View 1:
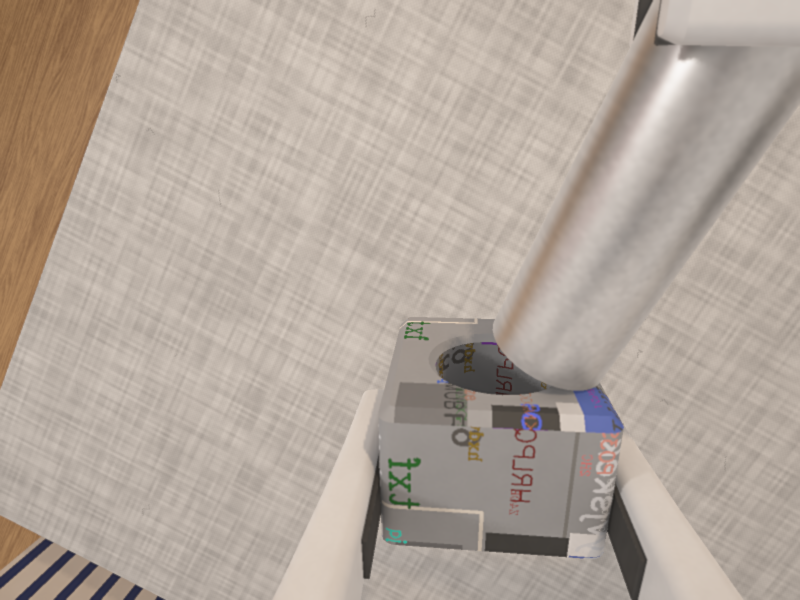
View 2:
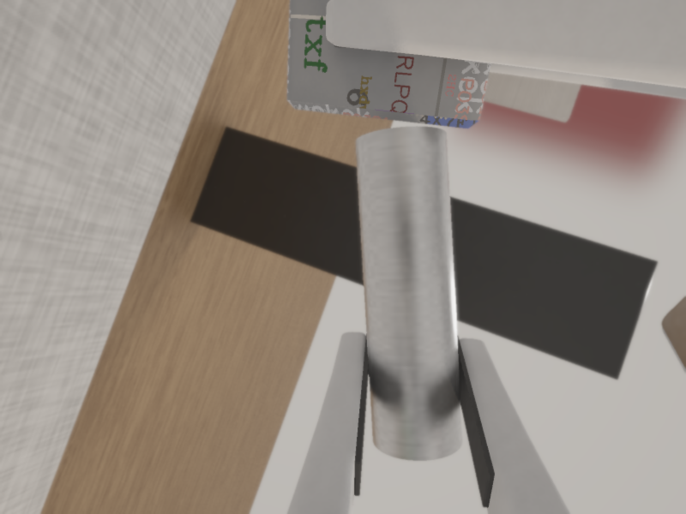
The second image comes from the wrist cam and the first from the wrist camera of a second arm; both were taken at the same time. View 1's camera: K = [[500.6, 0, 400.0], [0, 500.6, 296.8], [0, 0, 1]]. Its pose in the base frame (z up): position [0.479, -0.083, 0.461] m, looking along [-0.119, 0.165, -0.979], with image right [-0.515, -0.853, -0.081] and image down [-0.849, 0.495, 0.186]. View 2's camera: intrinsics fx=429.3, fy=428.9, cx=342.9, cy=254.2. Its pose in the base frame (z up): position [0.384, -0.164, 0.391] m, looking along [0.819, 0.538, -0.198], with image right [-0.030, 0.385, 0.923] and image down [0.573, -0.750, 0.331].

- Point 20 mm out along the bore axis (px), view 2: (388,195)
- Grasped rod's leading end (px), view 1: (547,346)
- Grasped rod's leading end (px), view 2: (400,138)
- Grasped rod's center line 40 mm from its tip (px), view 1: (682,122)
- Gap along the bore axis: 4.4 mm
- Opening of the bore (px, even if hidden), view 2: (398,115)
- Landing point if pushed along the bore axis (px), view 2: (403,118)
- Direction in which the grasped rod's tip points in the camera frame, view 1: [-0.27, 0.78, 0.56]
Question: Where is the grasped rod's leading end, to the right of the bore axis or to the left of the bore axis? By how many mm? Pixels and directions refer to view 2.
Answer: Right, 1.1 mm
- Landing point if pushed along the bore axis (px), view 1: (545,369)
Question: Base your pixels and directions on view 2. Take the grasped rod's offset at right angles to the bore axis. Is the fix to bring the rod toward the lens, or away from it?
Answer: Away from the lens, 8.9 mm.
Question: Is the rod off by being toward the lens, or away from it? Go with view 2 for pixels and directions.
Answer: Toward the lens, 8.9 mm.
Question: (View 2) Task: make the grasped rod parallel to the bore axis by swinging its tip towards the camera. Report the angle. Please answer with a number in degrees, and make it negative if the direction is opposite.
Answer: 20
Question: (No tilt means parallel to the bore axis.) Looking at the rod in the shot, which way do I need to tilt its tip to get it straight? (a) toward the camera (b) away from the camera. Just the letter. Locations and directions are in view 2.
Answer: a
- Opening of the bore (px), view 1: (495,360)
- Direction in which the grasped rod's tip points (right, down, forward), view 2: [-0.06, -1.00, -0.03]
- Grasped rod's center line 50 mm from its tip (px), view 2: (412,357)
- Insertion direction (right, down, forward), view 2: [0.08, -0.92, -0.39]
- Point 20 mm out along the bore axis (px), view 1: (502,255)
